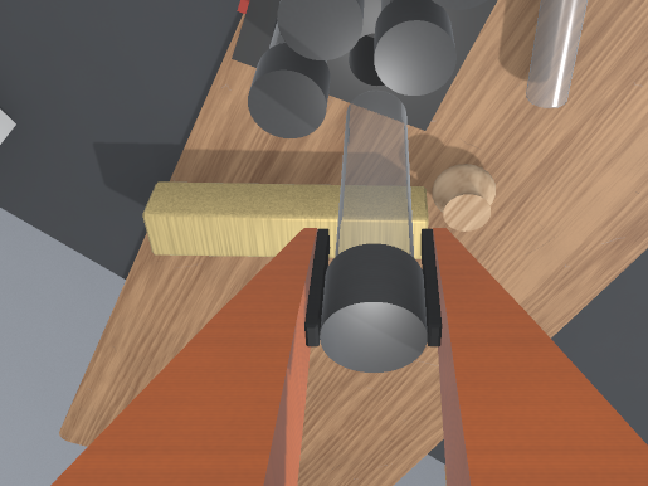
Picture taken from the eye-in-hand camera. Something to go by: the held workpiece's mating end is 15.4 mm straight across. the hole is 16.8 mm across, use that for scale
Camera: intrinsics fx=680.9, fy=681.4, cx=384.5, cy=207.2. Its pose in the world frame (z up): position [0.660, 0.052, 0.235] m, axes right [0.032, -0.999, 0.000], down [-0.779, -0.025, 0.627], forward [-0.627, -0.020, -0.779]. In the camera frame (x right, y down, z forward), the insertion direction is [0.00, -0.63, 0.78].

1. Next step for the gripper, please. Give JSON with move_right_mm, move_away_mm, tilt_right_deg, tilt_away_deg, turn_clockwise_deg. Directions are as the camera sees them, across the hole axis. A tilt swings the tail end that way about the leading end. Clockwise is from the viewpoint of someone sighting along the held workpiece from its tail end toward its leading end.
{"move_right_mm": 0.0, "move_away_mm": -0.3, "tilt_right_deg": 0, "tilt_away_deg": 0, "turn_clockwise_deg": 0}

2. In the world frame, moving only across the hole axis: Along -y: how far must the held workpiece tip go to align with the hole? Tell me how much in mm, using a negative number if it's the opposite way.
0.0

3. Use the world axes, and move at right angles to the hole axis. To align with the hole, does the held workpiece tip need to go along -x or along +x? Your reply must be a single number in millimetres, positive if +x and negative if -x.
0.3

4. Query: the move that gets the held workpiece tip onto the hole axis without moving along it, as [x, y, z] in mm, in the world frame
[0.3, 0.0, 0.0]

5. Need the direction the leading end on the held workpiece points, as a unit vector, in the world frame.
[0.00, 0.00, -1.00]
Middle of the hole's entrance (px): [377, 60]
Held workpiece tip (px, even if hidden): [376, 114]
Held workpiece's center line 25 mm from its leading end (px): [375, 172]
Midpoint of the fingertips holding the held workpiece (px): [375, 237]
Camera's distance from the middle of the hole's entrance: 20.2 cm
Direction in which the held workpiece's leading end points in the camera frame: [0.00, -0.63, 0.78]
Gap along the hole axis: 29.9 mm
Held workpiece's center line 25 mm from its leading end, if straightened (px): [375, 172]
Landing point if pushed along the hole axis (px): [377, 61]
